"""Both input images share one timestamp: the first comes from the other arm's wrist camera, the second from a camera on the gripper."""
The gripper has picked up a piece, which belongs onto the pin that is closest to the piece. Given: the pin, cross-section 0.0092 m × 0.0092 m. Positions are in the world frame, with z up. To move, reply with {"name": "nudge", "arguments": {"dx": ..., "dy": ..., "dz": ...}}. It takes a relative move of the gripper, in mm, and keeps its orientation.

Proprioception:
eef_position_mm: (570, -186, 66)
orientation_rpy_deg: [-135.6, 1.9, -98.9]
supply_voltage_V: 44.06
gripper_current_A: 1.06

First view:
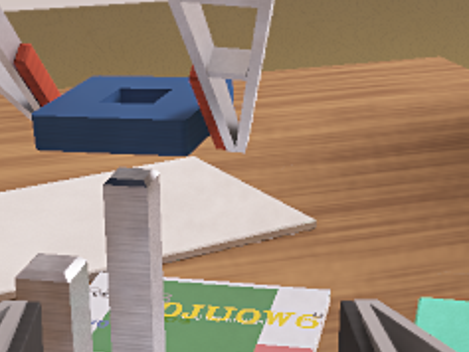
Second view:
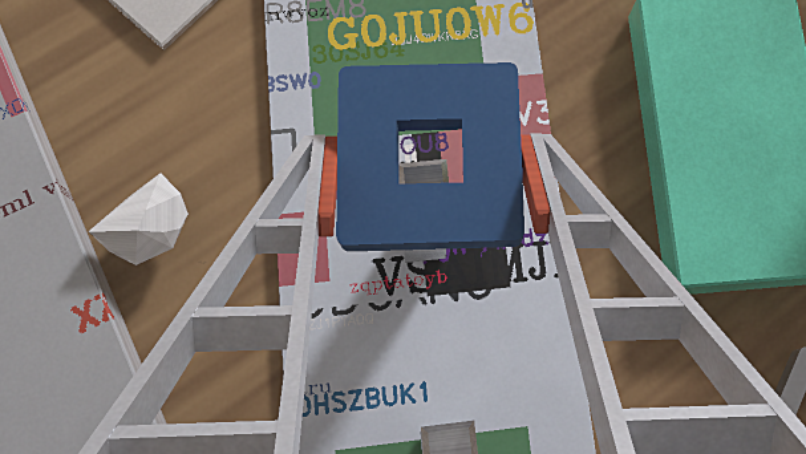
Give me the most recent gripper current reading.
1.06 A
